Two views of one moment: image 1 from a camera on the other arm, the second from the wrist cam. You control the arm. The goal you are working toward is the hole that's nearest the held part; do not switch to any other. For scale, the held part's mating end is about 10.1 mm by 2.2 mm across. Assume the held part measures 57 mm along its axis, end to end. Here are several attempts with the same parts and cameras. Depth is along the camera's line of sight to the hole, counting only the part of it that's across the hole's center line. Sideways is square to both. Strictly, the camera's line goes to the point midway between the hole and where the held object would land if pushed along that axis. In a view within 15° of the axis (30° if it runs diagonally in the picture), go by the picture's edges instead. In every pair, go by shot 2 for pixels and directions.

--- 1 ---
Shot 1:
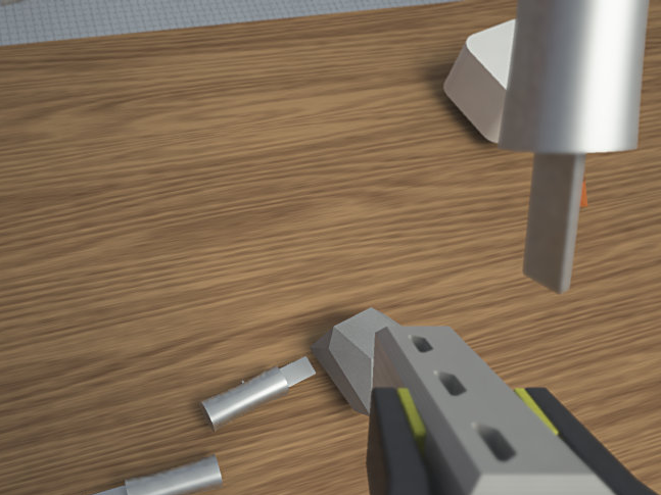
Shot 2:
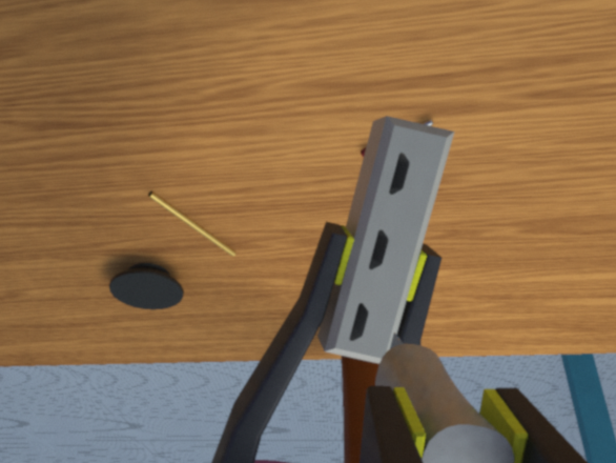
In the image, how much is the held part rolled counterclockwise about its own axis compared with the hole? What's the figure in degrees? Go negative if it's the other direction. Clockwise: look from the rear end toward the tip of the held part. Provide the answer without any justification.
+2
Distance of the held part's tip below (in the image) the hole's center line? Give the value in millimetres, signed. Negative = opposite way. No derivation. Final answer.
+2
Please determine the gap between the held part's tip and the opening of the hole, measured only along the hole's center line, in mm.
23 mm

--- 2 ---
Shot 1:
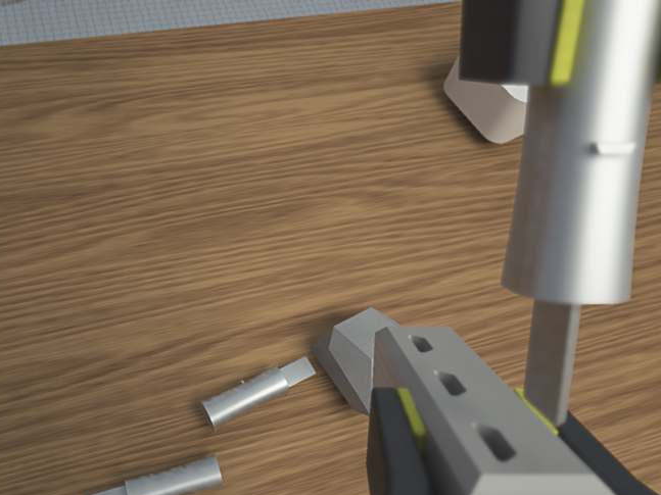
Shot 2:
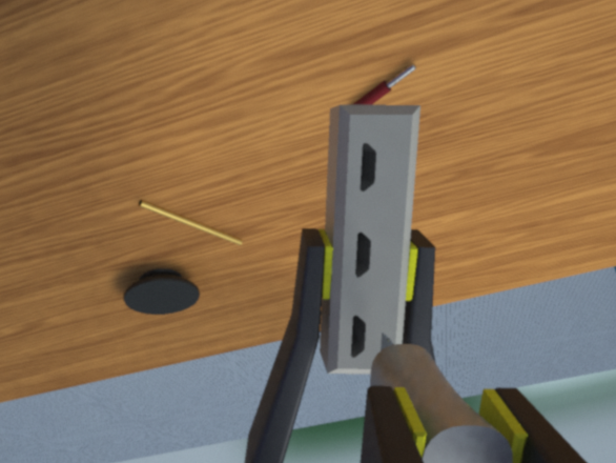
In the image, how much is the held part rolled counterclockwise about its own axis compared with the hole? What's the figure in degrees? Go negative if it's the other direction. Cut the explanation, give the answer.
0
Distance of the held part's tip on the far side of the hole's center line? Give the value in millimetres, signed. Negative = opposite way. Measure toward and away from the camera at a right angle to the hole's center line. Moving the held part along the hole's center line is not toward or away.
+5
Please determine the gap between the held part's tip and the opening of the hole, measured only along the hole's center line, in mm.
6 mm

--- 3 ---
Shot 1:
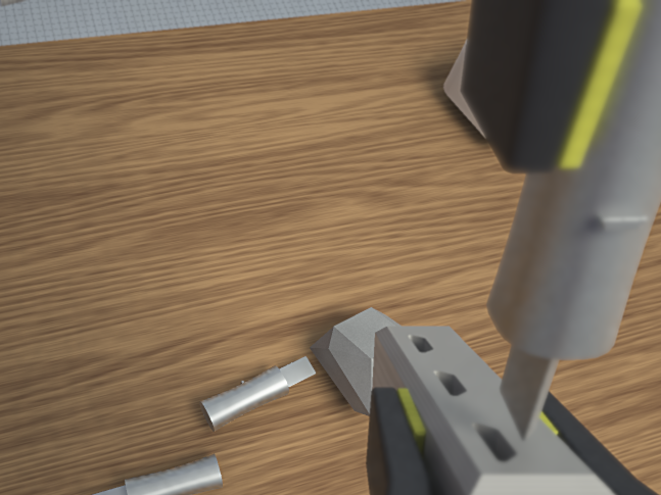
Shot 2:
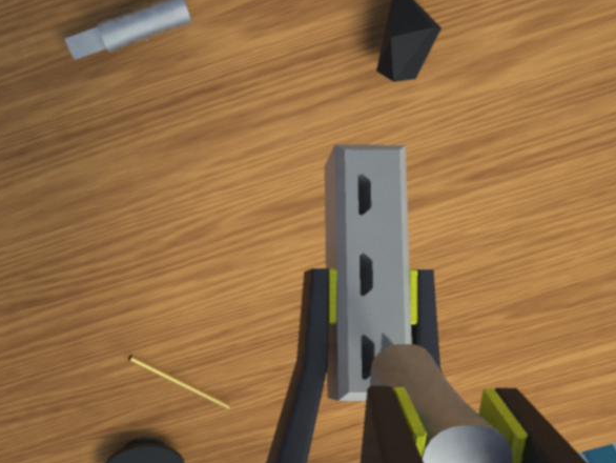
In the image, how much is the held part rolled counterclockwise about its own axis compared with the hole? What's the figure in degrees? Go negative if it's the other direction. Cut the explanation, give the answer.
0
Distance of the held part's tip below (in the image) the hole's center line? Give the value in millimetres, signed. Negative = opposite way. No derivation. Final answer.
-1
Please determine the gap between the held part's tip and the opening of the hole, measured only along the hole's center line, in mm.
4 mm
